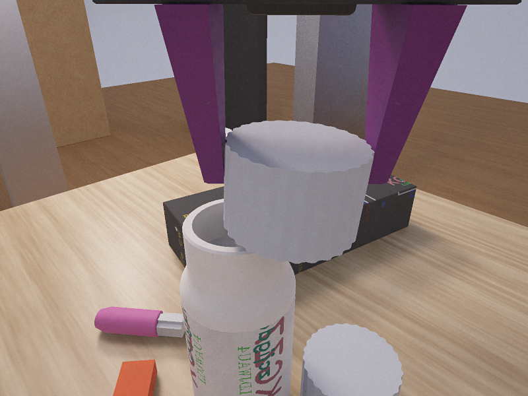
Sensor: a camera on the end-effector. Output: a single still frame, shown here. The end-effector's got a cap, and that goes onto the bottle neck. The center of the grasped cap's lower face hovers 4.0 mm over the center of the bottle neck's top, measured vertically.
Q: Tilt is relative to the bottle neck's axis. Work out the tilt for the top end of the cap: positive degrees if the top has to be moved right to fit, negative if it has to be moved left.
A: -4°
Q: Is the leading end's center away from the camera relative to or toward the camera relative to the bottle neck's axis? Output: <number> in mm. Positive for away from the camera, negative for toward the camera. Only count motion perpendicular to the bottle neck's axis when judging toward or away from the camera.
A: -6.8
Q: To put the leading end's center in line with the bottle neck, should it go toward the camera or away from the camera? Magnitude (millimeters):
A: 6.8 mm away
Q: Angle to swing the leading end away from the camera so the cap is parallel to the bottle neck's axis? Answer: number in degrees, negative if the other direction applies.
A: 0
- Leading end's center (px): (289, 222)
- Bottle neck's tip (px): (235, 221)
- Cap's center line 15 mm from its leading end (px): (294, 182)
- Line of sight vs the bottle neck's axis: 58 deg
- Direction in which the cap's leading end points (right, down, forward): [-0.07, 0.88, 0.47]
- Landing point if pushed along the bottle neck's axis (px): (289, 231)
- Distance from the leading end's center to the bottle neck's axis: 20.1 mm
